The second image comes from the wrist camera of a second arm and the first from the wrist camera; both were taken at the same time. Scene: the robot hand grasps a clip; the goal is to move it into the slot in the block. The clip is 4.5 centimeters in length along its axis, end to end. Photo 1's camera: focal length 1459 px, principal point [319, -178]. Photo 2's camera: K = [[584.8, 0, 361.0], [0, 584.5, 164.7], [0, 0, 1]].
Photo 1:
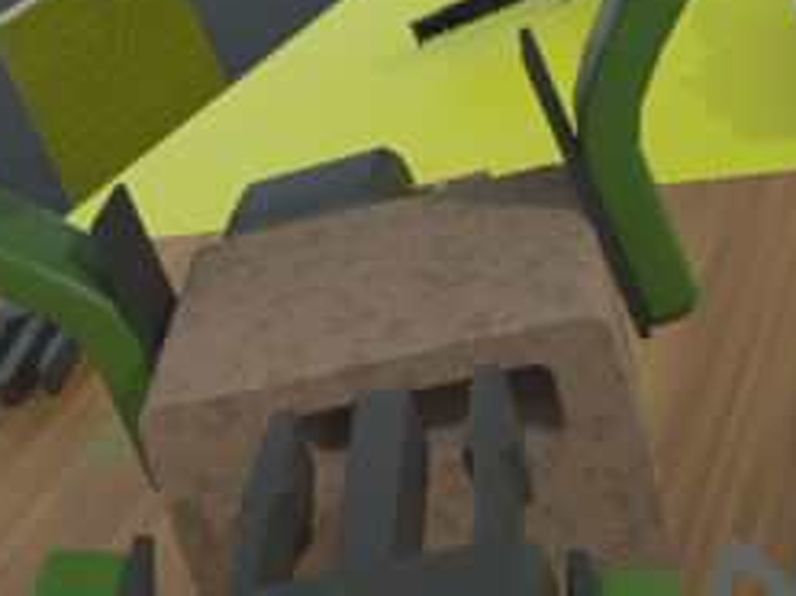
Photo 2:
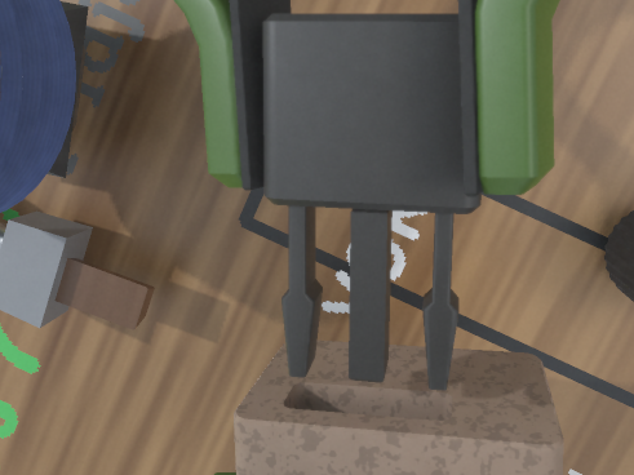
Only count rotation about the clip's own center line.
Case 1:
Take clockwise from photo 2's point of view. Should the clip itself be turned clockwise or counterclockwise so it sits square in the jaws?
Clockwise
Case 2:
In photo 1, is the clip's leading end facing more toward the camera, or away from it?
Away
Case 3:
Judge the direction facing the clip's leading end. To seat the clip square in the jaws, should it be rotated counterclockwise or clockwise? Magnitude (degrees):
18.7 deg counterclockwise
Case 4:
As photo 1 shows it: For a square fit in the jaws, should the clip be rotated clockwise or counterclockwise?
Clockwise
